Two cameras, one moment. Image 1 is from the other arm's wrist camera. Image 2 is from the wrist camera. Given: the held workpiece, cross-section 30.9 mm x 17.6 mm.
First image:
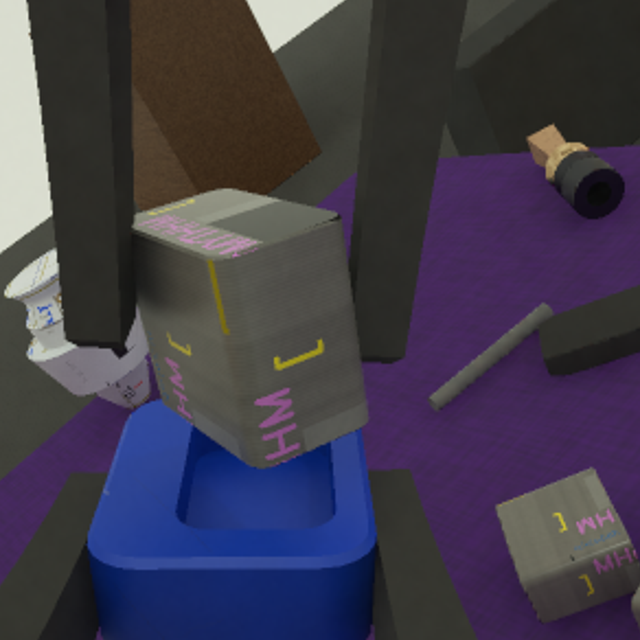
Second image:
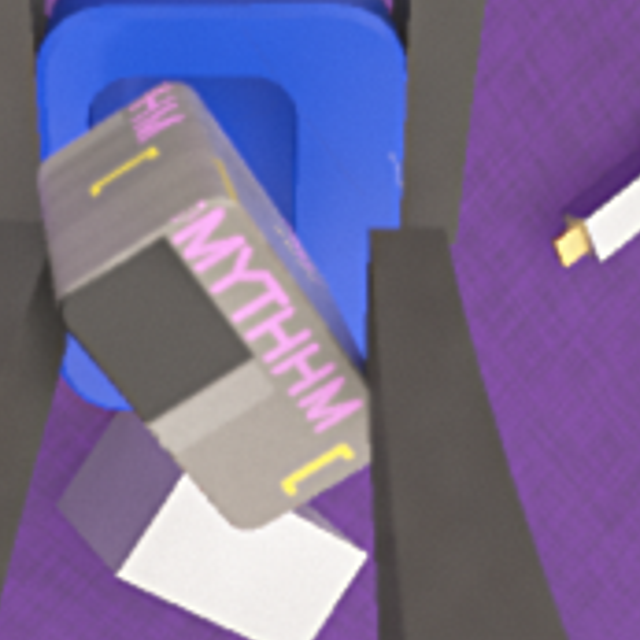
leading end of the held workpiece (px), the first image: (259, 410)
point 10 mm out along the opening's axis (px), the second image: (195, 273)

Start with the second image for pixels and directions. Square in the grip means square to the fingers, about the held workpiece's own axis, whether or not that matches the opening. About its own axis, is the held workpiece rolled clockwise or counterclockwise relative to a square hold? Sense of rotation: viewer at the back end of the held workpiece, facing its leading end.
counterclockwise
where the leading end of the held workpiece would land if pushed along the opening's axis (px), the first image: (261, 477)
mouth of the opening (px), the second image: (195, 230)
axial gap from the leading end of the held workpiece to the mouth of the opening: 11 mm

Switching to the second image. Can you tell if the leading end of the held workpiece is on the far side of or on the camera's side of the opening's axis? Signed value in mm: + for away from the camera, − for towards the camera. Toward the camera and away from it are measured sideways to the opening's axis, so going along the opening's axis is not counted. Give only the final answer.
-4

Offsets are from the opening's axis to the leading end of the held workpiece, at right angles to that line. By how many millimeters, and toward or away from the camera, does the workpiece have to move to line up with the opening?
4 mm away from the camera.
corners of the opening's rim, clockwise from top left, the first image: (195, 410), (328, 408), (338, 528), (171, 530)
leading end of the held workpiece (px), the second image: (189, 237)
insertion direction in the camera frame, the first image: [0.02, 0.86, 0.51]
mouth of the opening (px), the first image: (258, 462)

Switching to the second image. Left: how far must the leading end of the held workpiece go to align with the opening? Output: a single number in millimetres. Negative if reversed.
-1

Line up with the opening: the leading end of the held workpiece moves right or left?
right
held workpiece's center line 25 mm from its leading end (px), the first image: (222, 230)
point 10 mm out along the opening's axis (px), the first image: (256, 401)

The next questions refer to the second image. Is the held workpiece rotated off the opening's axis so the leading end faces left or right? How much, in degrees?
left, 9 degrees
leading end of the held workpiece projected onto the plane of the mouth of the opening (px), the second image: (189, 193)
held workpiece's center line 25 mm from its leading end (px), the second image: (233, 367)

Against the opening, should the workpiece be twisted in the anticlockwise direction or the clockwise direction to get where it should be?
clockwise
